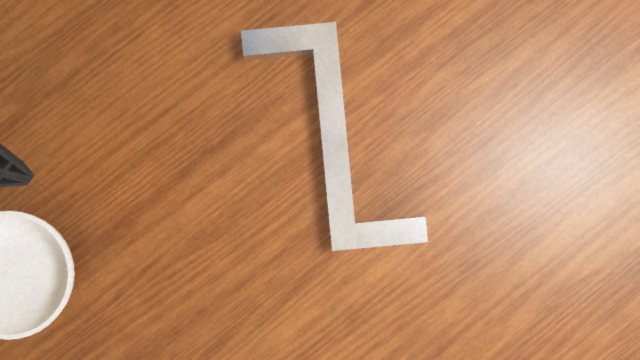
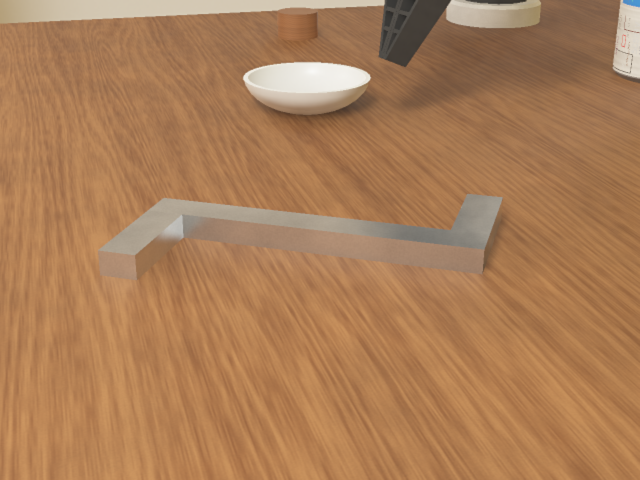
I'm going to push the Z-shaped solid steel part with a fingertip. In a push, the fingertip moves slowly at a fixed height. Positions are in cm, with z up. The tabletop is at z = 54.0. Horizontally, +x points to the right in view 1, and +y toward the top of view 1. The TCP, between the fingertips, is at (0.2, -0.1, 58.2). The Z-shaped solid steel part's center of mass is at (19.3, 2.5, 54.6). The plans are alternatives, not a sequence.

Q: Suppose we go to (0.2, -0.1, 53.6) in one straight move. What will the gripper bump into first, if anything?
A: The table

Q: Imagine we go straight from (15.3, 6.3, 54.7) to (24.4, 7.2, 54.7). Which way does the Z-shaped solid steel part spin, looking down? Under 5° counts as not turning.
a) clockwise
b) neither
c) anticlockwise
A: a

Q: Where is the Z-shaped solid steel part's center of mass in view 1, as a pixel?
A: (333, 137)

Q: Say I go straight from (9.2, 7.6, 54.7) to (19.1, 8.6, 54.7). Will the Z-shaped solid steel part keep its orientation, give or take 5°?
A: No

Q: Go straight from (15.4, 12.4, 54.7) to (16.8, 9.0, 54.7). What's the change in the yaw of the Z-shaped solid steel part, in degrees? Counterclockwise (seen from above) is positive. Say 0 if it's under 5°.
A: 0

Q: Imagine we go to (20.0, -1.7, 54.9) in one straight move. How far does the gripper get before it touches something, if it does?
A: About 18.7 cm

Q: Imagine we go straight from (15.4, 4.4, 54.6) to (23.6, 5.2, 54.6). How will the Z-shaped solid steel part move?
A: It slides, and turns clockwise by about 35° (seen from above).

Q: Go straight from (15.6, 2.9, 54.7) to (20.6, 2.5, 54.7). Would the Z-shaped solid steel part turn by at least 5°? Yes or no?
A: No

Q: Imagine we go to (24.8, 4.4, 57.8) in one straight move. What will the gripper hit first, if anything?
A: Nothing

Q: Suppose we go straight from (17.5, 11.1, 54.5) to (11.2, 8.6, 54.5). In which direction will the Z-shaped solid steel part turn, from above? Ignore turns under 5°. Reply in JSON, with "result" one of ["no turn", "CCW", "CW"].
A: {"result": "CCW"}

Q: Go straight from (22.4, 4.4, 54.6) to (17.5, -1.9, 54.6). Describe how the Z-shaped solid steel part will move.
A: It slides, and turns clockwise by about 15° (seen from above).

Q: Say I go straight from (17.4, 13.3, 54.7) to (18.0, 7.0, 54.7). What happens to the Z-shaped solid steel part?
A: It slides along with almost no turn.

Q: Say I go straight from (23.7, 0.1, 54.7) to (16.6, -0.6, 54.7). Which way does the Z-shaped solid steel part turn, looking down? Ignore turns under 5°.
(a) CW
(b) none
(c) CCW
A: a

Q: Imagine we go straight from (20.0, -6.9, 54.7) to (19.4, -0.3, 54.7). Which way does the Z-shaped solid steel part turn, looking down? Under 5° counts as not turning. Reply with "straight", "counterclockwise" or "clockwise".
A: straight

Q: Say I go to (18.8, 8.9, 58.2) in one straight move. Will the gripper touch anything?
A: No

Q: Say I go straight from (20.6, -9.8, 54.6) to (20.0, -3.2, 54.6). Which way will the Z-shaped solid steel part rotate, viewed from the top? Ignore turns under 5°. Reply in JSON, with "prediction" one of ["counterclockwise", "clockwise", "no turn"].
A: {"prediction": "no turn"}

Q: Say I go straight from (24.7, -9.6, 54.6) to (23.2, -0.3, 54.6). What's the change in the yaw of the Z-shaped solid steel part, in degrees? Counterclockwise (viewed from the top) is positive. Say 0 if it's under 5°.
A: 13

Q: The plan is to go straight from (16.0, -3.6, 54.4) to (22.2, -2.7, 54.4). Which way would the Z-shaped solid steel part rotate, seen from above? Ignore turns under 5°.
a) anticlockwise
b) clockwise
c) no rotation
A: a
